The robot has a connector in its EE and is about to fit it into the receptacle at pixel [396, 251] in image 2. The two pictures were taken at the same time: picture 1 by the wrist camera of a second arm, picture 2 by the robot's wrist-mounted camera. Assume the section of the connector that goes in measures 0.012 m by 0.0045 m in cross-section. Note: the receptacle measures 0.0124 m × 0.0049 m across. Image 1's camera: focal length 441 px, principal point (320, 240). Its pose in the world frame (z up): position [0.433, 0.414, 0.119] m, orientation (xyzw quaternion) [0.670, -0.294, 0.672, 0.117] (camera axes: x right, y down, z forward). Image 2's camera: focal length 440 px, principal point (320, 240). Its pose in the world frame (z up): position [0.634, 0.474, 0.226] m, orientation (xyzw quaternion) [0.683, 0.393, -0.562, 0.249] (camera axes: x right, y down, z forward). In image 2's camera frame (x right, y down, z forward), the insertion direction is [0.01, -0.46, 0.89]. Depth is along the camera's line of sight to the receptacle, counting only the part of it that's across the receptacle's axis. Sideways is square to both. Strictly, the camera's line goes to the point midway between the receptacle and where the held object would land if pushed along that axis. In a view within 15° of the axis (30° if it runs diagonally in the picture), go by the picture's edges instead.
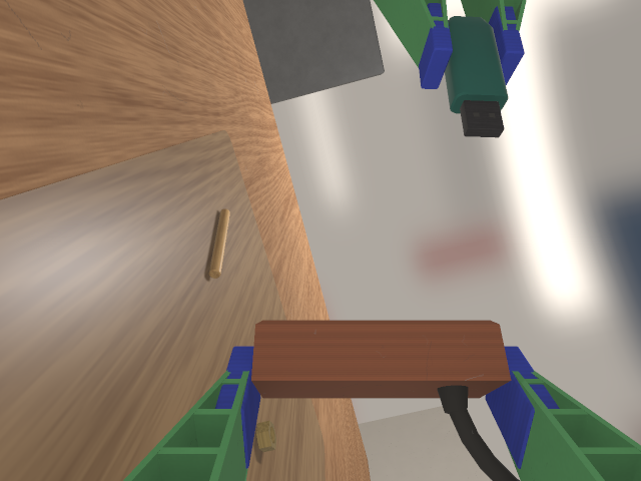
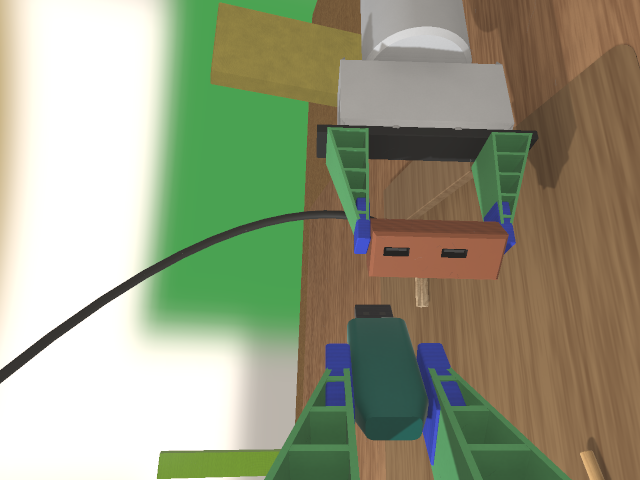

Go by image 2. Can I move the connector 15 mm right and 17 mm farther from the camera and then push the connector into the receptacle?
Not yet. Swing the connector's rear end 4 degrees farther from the camera, pivoting on its tip. Roll it 3 degrees clockwise, as seen from its rear end. Then make that move, and slide it straight in.
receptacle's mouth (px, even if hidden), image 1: (444, 330)
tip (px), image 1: (484, 133)
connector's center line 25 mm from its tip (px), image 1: (473, 76)
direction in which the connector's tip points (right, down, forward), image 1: [-0.01, 0.91, -0.42]
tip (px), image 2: (372, 309)
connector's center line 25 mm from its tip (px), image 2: (380, 357)
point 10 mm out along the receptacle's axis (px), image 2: (399, 262)
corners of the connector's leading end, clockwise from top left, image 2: (354, 304), (390, 303), (389, 315), (354, 315)
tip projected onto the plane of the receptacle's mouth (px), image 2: (358, 228)
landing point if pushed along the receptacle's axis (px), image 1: (527, 315)
